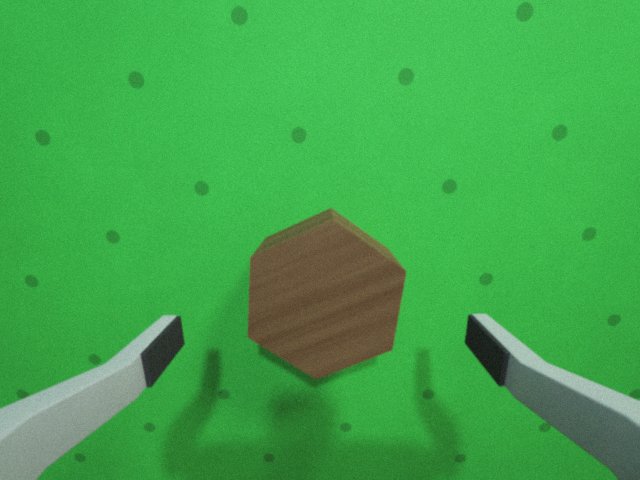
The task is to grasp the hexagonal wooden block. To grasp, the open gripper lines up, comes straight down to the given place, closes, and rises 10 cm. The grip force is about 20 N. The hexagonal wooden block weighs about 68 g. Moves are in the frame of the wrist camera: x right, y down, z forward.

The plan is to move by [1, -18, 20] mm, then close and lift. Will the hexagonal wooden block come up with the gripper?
Yes.

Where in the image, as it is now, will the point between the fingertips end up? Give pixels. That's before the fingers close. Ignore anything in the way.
[325, 271]

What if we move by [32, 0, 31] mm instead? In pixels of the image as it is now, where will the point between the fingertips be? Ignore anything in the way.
[393, 308]

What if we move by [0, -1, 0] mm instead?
[323, 325]

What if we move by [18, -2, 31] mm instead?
[361, 304]

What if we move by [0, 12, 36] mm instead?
[322, 331]

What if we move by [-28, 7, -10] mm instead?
[236, 360]

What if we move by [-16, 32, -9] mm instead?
[273, 437]

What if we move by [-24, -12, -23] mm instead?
[235, 309]
